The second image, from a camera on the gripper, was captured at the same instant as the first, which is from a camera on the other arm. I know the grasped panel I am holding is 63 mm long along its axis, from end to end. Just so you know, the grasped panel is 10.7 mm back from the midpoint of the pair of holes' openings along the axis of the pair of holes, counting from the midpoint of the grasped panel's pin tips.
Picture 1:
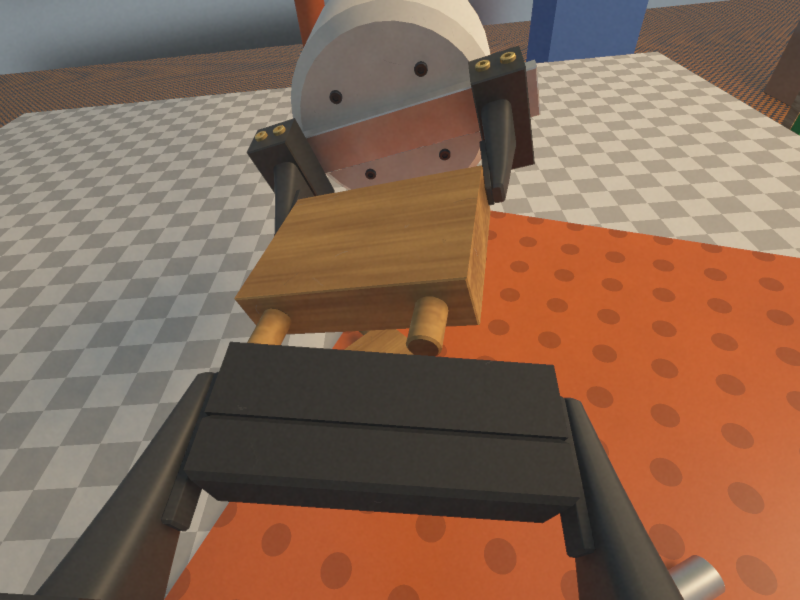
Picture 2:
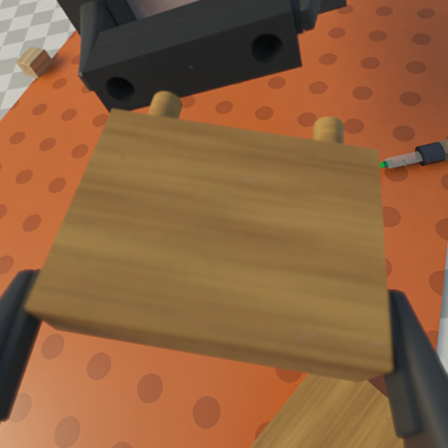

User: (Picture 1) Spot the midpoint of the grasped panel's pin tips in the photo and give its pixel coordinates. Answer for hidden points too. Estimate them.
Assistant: (334, 351)

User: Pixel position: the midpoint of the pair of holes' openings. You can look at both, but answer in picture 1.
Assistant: (391, 373)

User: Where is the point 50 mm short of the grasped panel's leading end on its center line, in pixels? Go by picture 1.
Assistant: (381, 226)

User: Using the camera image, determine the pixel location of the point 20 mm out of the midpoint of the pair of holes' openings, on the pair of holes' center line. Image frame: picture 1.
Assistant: (396, 297)

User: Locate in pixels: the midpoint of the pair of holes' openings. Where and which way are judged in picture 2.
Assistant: (189, 70)

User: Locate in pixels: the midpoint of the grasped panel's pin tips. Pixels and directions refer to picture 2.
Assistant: (247, 113)

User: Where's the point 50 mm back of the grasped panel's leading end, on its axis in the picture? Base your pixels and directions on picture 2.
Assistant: (216, 285)

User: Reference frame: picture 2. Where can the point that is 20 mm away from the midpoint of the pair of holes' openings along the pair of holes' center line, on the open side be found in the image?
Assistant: (182, 116)

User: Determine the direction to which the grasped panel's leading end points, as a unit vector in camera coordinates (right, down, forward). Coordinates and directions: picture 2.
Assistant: [0.15, -0.84, 0.53]

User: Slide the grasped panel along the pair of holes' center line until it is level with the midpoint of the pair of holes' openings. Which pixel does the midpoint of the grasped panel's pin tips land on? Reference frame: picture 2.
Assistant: (248, 89)

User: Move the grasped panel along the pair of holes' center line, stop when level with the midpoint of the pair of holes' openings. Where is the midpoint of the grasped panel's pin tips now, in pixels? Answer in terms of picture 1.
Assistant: (327, 392)

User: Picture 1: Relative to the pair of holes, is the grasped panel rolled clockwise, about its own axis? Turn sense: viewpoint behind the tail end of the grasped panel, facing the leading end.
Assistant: yes

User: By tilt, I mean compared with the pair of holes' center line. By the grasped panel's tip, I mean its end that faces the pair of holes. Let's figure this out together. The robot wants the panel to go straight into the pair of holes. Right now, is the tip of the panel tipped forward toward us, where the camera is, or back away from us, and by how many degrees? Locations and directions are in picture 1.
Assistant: Forward toward us, 3.3 degrees.

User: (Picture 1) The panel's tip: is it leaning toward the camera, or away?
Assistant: toward

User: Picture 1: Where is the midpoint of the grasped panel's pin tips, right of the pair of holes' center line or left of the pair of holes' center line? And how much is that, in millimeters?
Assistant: left, 12.9 mm

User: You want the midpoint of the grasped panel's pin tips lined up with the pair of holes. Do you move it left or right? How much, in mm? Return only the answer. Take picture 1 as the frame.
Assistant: right, 12.9 mm

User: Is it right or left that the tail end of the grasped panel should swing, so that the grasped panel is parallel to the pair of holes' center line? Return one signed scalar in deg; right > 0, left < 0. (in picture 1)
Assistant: -9.0

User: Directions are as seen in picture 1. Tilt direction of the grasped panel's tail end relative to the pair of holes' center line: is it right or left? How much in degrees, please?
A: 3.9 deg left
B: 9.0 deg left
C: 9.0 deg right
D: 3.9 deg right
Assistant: C

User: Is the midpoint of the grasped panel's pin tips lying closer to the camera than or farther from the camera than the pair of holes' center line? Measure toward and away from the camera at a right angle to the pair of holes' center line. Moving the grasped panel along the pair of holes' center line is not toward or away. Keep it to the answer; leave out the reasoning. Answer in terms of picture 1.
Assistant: farther

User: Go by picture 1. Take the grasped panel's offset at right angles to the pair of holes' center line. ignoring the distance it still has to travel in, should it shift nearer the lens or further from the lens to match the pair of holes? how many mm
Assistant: nearer the lens, 12.2 mm

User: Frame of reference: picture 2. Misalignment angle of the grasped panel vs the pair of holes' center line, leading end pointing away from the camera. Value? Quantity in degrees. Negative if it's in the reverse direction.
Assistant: -7.2

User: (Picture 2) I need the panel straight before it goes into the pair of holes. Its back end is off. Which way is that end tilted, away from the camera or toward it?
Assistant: Away from the camera.
